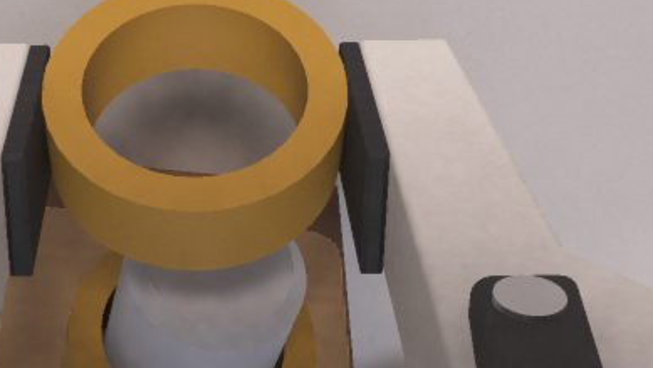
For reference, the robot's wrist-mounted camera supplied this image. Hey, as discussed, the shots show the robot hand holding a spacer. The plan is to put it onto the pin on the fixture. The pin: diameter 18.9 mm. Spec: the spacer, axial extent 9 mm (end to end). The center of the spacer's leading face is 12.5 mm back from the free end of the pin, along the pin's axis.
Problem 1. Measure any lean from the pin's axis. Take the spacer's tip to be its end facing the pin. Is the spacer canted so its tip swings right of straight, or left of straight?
Right
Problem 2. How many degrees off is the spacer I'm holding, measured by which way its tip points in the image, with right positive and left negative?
10°
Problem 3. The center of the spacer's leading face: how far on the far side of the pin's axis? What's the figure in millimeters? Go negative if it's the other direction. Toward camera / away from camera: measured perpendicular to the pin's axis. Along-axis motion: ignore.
2.8
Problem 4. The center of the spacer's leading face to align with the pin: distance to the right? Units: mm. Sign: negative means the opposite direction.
5.5
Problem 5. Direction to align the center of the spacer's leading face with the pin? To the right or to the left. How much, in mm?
right, 5.5 mm
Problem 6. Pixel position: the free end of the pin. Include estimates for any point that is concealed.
(219, 259)
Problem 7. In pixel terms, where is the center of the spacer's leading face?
(195, 149)
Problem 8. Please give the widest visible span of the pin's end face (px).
152 px
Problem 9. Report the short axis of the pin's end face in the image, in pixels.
126 px
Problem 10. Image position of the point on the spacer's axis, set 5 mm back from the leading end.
(194, 116)
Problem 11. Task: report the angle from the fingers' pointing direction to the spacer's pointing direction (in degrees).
65°
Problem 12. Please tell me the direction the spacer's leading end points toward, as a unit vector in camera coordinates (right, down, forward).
[0.01, 0.64, 0.76]
